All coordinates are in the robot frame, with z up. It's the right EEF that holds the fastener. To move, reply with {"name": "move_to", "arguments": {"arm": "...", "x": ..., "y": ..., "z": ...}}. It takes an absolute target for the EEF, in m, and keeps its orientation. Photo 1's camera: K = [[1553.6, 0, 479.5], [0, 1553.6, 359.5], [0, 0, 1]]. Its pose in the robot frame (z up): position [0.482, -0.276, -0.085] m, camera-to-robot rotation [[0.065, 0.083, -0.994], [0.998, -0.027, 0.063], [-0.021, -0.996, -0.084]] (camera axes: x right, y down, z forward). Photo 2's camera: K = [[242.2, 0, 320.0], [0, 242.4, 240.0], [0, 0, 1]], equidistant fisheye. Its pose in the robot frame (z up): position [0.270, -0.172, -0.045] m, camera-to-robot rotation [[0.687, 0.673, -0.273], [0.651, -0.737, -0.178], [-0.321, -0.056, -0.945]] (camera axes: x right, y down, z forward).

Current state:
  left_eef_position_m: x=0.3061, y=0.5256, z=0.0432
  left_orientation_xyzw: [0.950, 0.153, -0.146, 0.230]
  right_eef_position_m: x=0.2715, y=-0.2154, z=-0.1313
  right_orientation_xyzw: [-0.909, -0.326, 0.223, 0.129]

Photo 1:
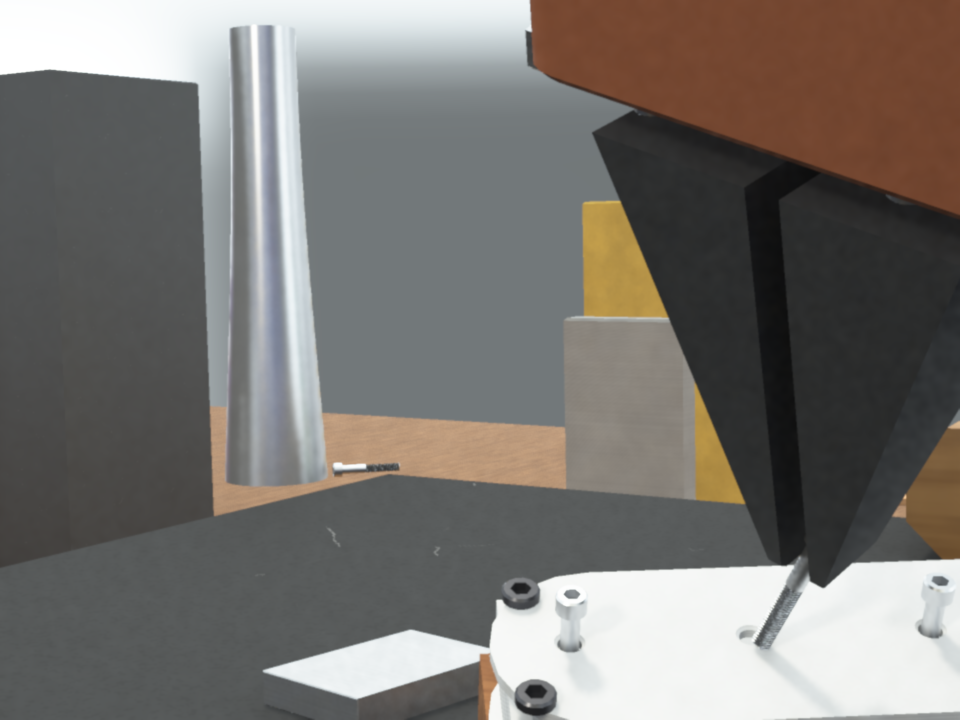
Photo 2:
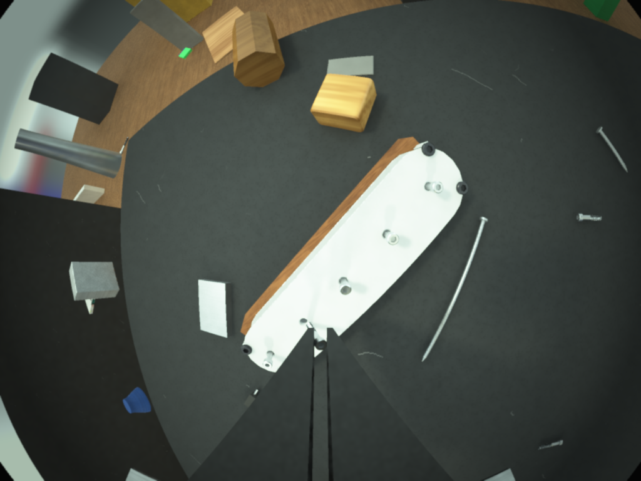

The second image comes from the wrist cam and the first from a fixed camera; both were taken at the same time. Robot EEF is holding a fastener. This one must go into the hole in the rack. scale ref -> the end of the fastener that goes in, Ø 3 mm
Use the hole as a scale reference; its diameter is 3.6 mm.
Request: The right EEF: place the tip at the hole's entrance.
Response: {"name": "move_to", "arguments": {"arm": "right", "x": 0.2689, "y": -0.2161, "z": -0.1307}}
